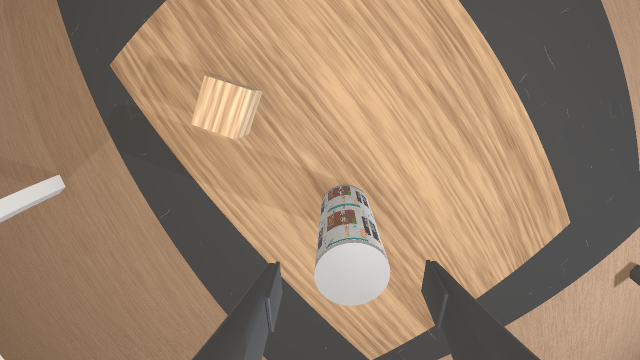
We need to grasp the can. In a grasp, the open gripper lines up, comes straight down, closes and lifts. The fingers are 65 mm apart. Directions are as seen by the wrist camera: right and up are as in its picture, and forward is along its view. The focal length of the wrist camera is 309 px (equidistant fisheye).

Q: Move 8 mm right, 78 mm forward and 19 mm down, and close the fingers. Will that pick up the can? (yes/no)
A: yes

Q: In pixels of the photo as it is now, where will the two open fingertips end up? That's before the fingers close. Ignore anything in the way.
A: (306, 269) and (397, 268)

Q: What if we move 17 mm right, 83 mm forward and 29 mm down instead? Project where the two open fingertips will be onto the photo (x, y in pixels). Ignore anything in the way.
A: (319, 280) and (406, 278)

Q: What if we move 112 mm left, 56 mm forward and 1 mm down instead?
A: (138, 243) and (220, 250)
